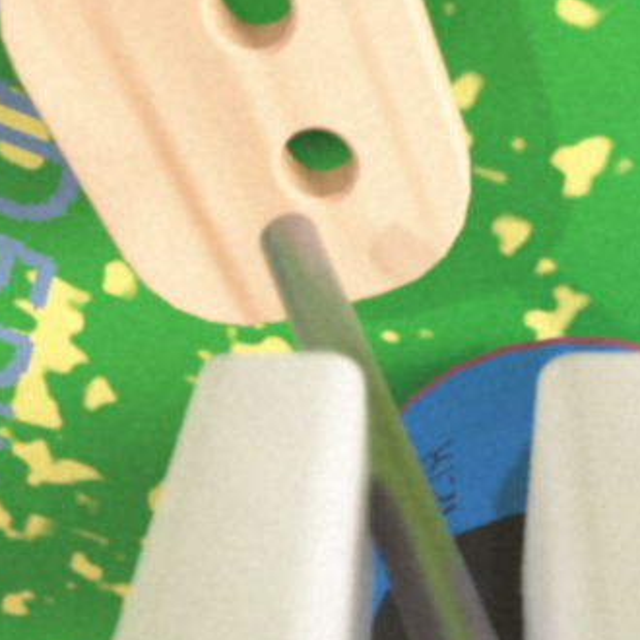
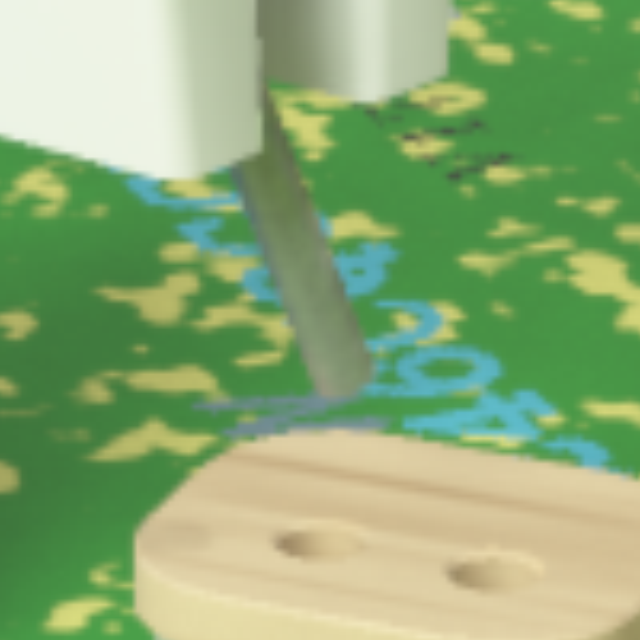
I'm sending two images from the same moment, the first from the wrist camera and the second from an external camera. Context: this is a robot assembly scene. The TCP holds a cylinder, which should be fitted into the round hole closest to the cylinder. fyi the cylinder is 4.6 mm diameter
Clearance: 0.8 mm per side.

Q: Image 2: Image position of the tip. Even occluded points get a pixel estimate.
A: (345, 378)

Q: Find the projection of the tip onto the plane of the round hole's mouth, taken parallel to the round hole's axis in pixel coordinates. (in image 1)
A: (303, 151)

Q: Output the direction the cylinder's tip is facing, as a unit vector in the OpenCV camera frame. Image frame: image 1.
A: [-0.29, -0.77, 0.57]

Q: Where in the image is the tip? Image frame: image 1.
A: (288, 238)

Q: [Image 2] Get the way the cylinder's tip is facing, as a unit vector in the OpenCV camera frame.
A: [0.32, 0.76, 0.57]

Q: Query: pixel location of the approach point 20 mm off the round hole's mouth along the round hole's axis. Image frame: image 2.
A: (321, 279)

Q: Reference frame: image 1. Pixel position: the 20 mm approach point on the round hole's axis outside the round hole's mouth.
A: (293, 314)

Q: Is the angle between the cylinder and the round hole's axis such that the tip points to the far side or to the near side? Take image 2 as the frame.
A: Far side

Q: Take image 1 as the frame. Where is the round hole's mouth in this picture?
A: (316, 167)

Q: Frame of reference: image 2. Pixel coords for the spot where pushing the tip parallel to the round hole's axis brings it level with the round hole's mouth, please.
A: (345, 540)

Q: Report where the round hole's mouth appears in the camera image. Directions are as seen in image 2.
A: (321, 539)

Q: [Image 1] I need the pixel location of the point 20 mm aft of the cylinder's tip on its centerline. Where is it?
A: (367, 431)

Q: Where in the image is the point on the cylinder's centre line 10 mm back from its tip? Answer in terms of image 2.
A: (301, 264)

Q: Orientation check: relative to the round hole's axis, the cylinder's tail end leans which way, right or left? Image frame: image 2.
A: Left

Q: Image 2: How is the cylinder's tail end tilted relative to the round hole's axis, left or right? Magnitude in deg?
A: 18 deg left

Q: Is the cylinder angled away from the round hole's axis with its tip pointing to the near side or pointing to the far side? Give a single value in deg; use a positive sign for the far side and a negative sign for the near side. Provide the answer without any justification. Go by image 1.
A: -3
